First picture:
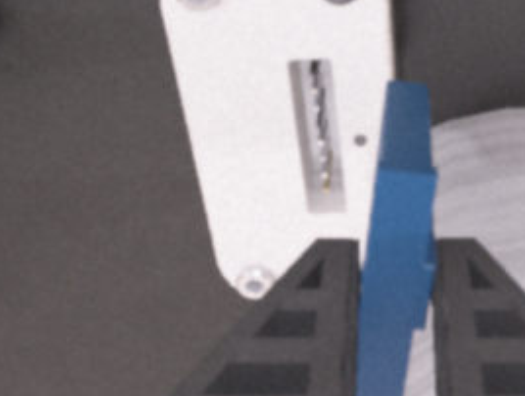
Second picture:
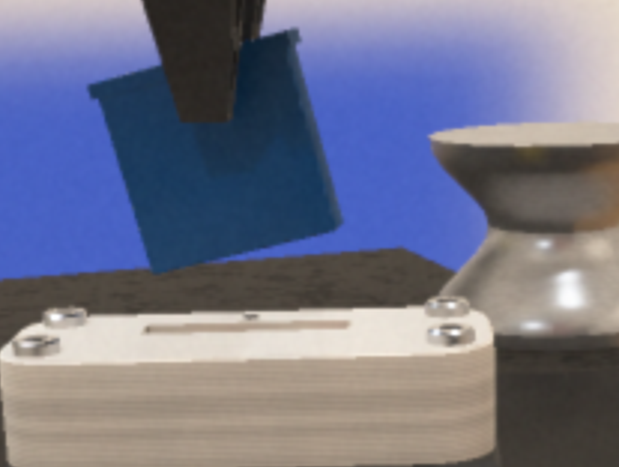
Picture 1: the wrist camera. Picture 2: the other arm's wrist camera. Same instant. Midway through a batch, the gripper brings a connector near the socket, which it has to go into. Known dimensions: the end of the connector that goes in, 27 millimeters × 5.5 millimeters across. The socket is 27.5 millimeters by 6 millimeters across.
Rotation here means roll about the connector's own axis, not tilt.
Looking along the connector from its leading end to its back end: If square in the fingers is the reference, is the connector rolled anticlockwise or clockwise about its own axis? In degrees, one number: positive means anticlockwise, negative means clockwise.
+7
